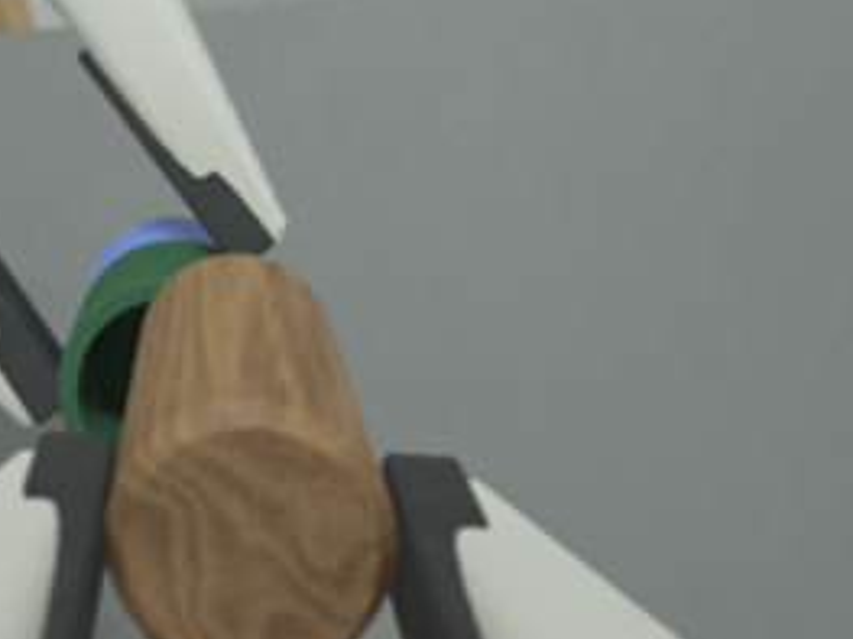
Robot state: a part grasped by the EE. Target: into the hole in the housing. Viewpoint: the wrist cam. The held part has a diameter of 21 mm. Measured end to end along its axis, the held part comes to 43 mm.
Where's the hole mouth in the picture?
(170, 391)
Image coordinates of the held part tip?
(236, 344)
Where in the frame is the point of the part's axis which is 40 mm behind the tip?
(248, 529)
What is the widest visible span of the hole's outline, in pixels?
188 px
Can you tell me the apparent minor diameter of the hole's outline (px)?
182 px
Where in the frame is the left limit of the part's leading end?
(154, 341)
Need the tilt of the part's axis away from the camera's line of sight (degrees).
19 degrees
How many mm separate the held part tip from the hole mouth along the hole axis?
2.6 mm
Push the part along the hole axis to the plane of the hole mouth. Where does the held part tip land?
(235, 336)
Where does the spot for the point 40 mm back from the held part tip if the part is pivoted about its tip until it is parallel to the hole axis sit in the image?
(248, 529)
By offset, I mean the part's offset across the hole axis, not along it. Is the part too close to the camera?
Yes.
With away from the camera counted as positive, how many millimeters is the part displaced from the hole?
-6.6 mm
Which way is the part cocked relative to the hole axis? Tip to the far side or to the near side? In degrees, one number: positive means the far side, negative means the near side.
0
